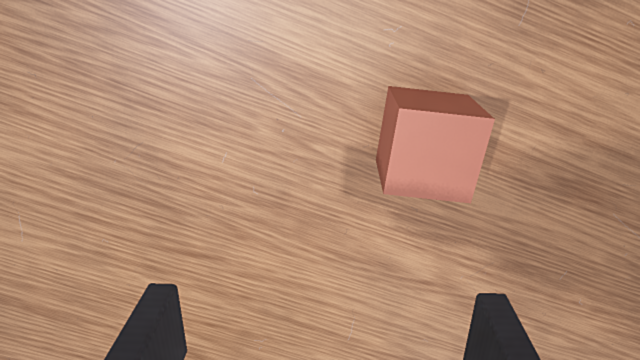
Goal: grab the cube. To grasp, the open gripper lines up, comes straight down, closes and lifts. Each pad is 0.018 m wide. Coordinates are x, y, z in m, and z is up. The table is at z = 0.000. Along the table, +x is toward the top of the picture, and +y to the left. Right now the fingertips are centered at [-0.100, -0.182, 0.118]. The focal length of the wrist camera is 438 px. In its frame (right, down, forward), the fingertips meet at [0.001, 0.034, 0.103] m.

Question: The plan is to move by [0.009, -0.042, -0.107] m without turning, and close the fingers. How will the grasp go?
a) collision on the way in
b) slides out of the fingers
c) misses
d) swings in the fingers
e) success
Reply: e

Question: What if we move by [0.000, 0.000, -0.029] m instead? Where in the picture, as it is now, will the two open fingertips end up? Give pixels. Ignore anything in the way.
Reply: [213, 248] and [440, 254]
